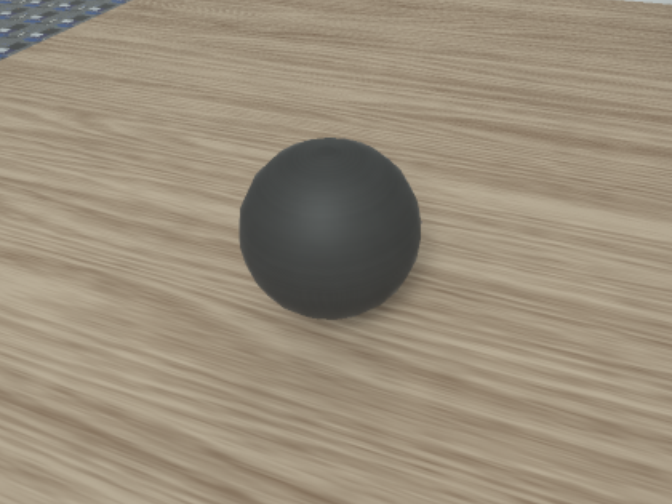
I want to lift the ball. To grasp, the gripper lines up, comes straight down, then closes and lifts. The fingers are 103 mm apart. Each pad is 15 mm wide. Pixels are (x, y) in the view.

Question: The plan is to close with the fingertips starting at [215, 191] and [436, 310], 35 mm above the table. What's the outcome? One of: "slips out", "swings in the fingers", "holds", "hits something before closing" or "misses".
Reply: holds
